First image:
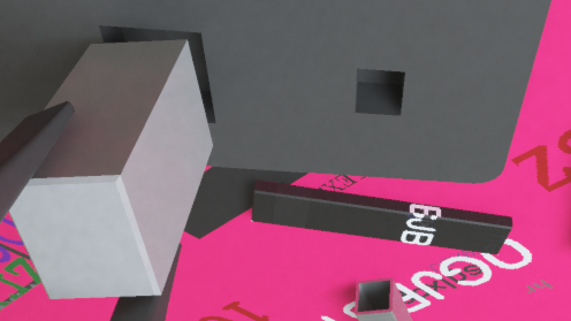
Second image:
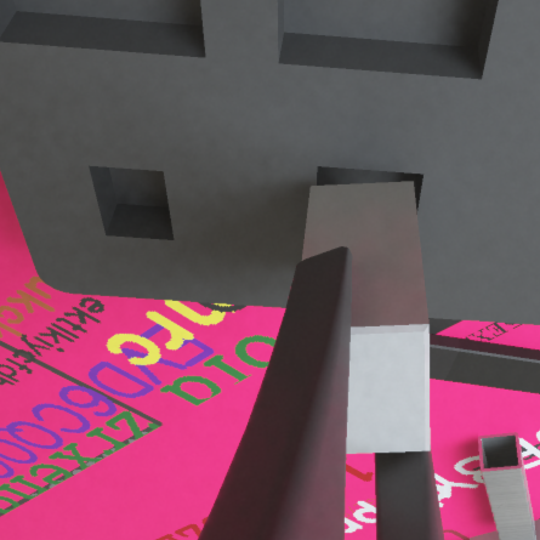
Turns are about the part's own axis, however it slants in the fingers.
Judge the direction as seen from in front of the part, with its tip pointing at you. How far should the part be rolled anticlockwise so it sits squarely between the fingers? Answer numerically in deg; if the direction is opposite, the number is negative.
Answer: -19
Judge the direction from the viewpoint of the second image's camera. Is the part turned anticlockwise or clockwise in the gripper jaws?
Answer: clockwise
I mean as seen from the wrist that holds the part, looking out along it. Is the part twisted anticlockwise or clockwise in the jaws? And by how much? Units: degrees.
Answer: 19° clockwise
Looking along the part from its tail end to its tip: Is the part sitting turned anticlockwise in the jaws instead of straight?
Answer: no
